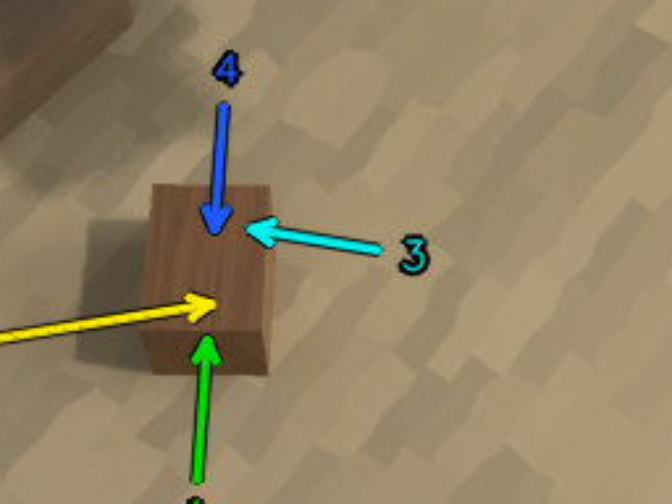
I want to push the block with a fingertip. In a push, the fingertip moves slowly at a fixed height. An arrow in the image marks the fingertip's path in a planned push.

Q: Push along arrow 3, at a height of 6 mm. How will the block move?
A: It slides, and turns counterclockwise by about 30° (seen from above).
